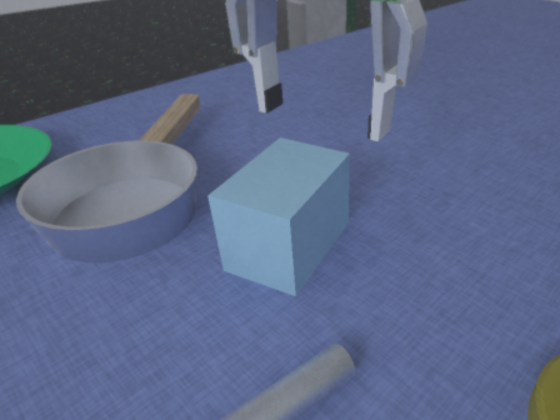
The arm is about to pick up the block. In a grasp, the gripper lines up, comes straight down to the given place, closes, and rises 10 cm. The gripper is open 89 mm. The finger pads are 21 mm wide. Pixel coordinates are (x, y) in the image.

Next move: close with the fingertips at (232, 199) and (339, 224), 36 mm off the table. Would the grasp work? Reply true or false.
true
